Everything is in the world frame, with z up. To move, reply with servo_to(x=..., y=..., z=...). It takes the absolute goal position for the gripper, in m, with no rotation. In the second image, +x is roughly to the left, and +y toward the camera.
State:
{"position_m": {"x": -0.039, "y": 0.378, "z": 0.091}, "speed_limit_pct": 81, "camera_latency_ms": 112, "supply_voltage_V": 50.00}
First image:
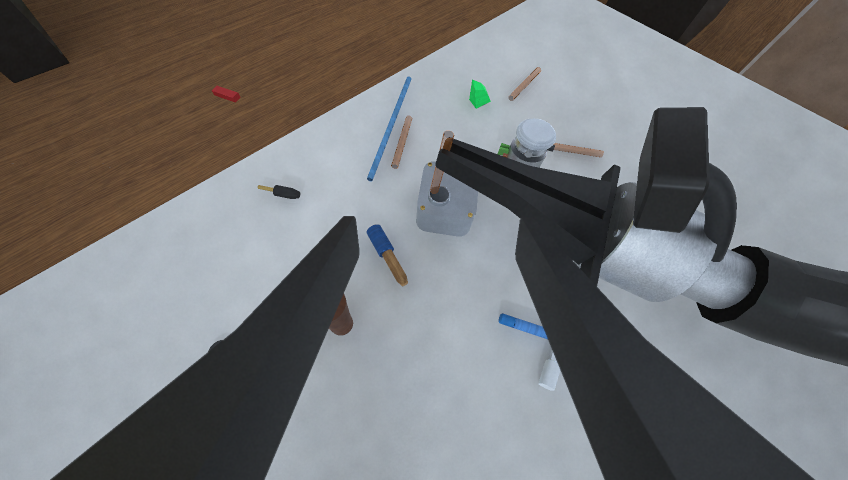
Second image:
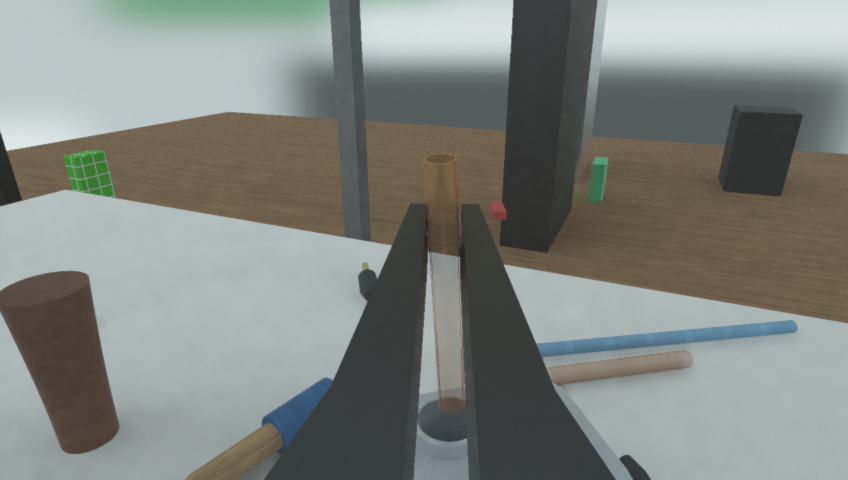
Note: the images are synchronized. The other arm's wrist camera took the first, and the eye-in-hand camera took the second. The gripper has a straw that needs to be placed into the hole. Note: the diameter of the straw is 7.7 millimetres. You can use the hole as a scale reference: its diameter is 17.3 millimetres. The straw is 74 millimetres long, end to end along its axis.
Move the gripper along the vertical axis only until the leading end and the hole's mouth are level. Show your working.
Now at {"x": -0.039, "y": 0.378, "z": 0.091}
Move by {"x": 0.000, "y": 0.000, "z": -0.001}
x: -0.039 + 0.000 = -0.039
y: 0.378 + 0.000 = 0.378
z: 0.091 - 0.001 = 0.090
Final answer: servo_to(x=-0.039, y=0.378, z=0.090)
